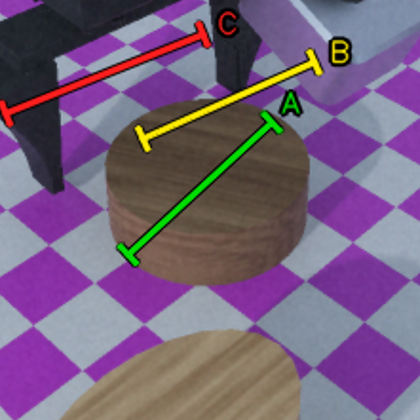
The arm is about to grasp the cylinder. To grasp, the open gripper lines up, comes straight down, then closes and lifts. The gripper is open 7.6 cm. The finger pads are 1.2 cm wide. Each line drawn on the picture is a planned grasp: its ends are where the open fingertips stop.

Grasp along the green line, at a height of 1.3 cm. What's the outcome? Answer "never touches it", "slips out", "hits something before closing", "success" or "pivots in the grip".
success
